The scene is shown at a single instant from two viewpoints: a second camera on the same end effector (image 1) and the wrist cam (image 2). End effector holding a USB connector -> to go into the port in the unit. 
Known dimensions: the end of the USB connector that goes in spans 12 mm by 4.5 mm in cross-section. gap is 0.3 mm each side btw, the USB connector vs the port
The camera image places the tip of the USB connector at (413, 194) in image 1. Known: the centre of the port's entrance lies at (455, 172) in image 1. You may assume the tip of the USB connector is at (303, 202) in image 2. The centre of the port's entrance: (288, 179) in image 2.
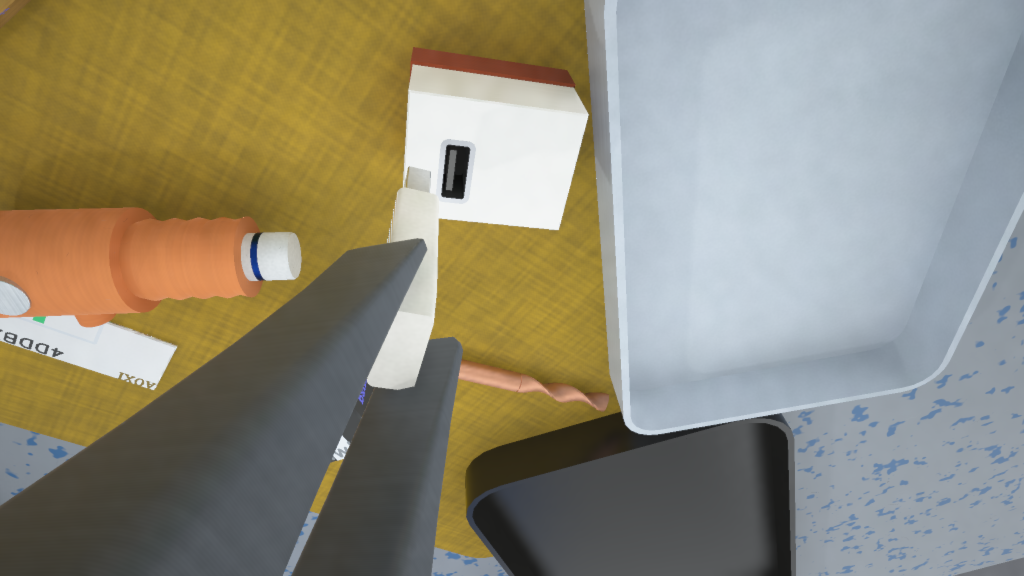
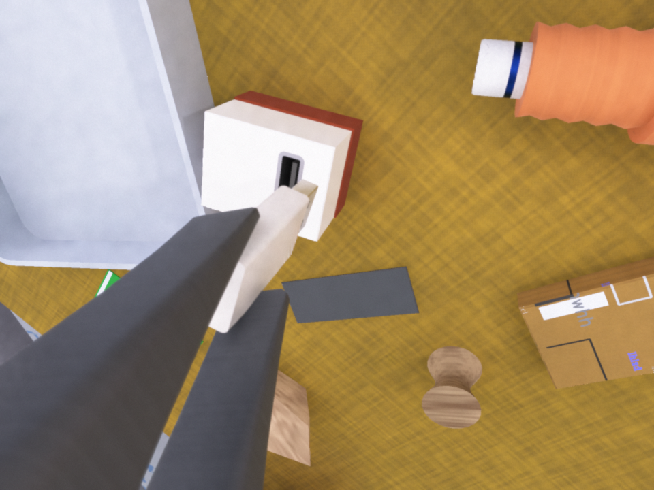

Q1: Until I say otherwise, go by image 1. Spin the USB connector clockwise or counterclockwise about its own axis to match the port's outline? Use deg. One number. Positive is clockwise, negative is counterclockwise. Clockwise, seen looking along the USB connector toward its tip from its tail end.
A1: -8

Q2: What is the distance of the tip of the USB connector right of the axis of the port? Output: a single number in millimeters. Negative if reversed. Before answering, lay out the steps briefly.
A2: Tip at (413, 194), port at (455, 172)
Gap along the axis ≈ 11.2 mm
Pushed straight in, it lands at (416, 169)
Its miss has a component of 39.2 px left
Scale that way ≈ 4.65 px/mm
Offset = 39.2 / 4.65 = 8.4 mm
=> -8.4

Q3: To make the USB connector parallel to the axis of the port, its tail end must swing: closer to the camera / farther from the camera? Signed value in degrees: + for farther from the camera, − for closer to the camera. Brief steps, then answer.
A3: Tip at (413, 194)
30 mm back along its center line: (404, 291)
If it were straight, that would be at (404, 286)
The difference has a component of 5.0 px farther from the camera
At about 5.0 px/mm, that's 5.0 / 5.0 = 1.0 mm
Its tail end leans asin(1.0 / 30) = 2° that way, so its tip points closer to the camera
=> -2

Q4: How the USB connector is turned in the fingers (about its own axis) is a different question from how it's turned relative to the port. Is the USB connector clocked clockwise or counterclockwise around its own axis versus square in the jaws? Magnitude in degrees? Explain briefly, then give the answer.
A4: Across its tip, its midline runs from (402, 191) to (424, 196)
Square in the fingers, that would run from (403, 196) to (424, 191)
So it's rolled about 30° clockwise
=> 30 deg clockwise

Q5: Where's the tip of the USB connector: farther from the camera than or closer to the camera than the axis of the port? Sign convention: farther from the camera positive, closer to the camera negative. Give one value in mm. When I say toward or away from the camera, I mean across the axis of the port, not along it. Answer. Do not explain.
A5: -0.2

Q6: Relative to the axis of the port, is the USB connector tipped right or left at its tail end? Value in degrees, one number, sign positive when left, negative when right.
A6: 0
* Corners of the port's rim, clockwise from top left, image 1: (446, 144), (470, 146), (463, 199), (440, 197)
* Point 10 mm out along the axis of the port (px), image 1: (455, 194)
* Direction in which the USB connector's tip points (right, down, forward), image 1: [-0.08, -0.64, 0.77]
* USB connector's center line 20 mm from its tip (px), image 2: (272, 235)
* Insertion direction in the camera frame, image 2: [0.29, -0.46, 0.84]
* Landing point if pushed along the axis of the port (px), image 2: (317, 187)

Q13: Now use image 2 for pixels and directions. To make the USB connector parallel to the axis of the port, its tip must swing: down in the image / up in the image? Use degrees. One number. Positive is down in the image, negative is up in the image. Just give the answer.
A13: -2

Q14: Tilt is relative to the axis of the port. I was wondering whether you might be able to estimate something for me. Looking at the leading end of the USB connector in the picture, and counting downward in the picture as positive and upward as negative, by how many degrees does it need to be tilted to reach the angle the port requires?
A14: -2°
